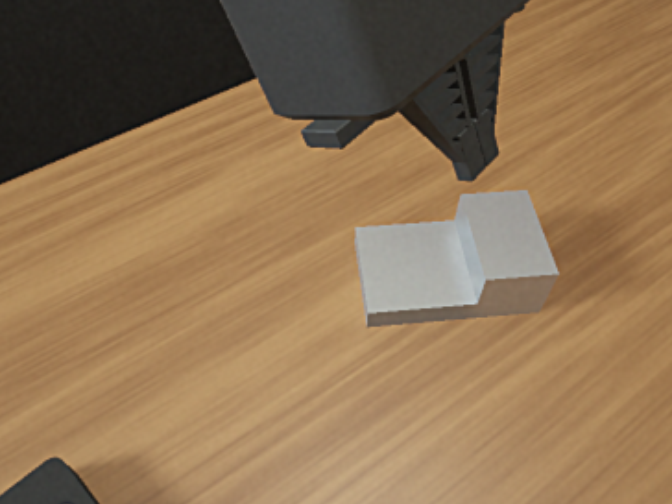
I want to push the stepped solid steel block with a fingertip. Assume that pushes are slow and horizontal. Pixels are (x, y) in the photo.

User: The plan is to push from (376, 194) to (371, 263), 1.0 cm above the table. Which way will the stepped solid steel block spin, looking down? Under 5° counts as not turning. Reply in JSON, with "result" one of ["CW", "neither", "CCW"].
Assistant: {"result": "CCW"}

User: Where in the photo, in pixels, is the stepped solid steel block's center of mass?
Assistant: (466, 260)
